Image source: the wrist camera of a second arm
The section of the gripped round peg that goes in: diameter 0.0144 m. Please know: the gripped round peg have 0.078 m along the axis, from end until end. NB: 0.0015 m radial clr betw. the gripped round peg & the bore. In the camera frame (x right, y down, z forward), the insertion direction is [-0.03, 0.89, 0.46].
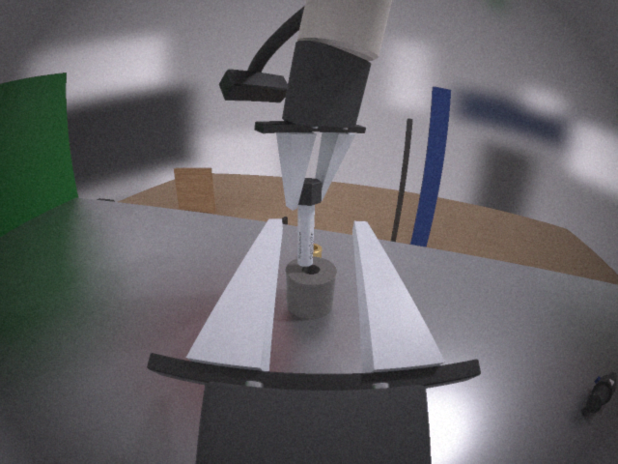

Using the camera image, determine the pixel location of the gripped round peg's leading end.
(305, 262)

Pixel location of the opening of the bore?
(311, 269)

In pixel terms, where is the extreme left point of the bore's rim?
(301, 269)

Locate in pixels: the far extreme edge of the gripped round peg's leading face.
(305, 258)

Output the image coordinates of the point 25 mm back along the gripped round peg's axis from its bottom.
(305, 238)

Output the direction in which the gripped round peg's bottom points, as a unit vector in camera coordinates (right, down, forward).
[-0.03, 0.89, 0.46]

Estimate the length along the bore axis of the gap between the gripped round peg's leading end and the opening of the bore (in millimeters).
6.6

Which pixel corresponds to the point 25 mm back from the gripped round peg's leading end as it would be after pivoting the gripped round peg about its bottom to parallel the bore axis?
(305, 238)

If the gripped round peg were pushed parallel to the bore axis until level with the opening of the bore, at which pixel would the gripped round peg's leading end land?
(305, 268)

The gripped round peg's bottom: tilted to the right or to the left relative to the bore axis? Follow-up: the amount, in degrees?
0°

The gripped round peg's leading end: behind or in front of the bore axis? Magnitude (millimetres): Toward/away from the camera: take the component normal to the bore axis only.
1.5 mm behind
